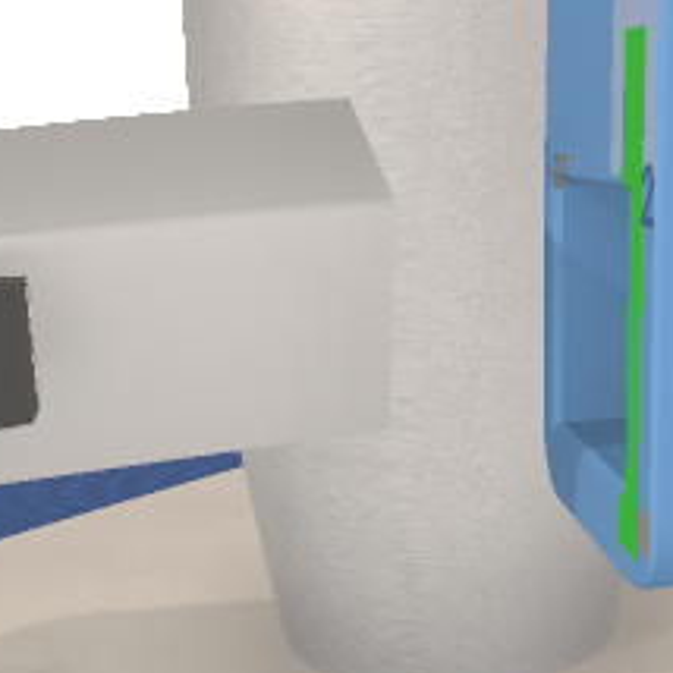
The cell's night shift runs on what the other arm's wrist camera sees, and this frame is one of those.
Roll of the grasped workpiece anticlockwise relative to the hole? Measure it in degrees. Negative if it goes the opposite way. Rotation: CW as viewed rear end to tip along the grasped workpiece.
-24
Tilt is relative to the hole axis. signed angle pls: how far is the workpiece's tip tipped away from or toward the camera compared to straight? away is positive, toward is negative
+6°
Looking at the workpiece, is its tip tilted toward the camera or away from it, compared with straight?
away
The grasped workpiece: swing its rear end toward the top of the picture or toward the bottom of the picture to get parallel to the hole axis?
up
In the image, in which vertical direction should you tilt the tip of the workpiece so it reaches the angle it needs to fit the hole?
Down
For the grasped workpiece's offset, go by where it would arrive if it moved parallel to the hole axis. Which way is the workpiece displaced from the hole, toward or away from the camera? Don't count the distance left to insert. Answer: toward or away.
away
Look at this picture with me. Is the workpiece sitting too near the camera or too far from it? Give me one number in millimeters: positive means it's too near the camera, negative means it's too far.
-10.4 mm
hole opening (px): (585, 323)
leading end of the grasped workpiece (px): (364, 259)
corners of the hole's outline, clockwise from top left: (554, 182), (626, 195), (623, 491), (553, 422)
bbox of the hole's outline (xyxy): [553, 182, 626, 491]
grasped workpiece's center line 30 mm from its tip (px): (110, 286)
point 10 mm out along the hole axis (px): (498, 326)
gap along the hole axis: 23.9 mm
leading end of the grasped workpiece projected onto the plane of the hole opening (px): (561, 252)
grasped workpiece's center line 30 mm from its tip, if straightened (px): (112, 271)
